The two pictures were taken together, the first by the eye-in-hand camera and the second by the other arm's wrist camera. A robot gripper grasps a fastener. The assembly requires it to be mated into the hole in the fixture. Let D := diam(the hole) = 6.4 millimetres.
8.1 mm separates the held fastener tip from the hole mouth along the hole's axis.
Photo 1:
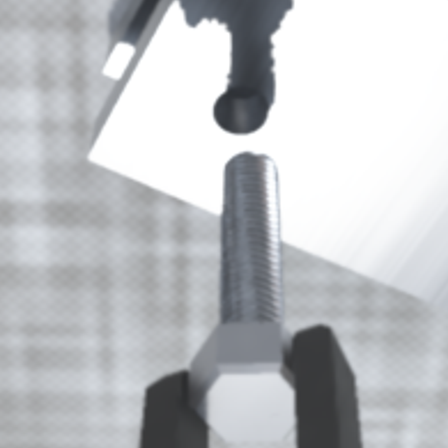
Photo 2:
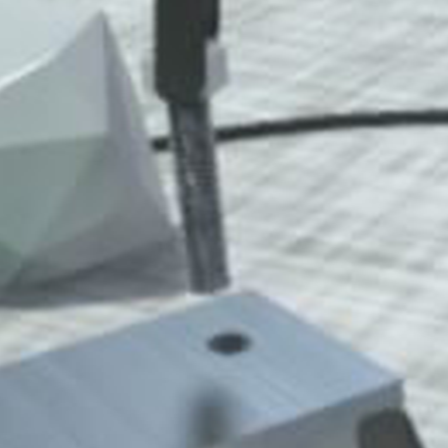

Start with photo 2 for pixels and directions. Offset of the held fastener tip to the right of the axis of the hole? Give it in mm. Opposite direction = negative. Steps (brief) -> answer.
Tip at (208, 287), hole at (229, 343)
Gap along the axis ≈ 8.1 mm
Pushed straight in, it lands at (211, 344)
Its miss has a component of 18.0 px to the left
Scale that way ≈ 7.64 px/mm
Offset = 18.0 / 7.64 = 2.4 mm
Final answer: -2.4

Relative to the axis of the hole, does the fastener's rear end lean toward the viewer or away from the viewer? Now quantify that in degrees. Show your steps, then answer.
Tip at (208, 287)
20 mm back along its center line: (192, 141)
If it were straight, that would be at (201, 142)
The difference has a component of 1.7 px away from the viewer
At about 2.68 px/mm, that's 1.7 / 2.68 = 0.6 mm
Its rear end leans asin(0.6 / 20) = 2° that way, so its tip points toward the viewer
Final answer: Away, 2°

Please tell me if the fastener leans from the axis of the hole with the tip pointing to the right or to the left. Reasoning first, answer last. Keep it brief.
Tip at (208, 287)
20 mm back along its center line: (192, 141)
If it were straight, that would be at (201, 142)
The difference has a component of 9.2 px to the left
At about 7.97 px/mm, that's 9.2 / 7.97 = 1.2 mm
Its rear end leans asin(1.2 / 20) = 3° that way, so its tip points to the right
Final answer: Right
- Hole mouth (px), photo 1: (240, 111)
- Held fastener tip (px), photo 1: (250, 170)
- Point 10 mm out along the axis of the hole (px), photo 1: (239, 164)
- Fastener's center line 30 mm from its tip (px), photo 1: (251, 388)
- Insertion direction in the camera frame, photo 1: [0.01, -0.54, 0.84]
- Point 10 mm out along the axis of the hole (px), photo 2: (226, 273)
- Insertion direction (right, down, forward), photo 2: [0.04, 0.93, 0.35]
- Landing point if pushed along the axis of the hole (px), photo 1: (250, 128)

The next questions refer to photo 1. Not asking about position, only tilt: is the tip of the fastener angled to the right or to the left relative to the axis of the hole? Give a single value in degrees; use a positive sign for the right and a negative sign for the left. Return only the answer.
0

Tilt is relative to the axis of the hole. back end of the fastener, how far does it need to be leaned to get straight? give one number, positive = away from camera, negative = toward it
-4°
